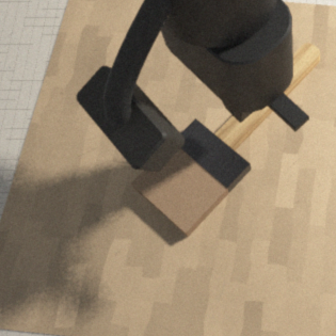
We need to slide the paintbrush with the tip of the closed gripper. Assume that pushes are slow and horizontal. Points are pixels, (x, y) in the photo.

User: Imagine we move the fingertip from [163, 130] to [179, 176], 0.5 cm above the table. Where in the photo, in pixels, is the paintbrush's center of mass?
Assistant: [221, 145]

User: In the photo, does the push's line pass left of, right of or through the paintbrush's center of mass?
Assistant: Left of it

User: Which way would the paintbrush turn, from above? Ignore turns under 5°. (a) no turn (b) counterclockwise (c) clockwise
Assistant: b
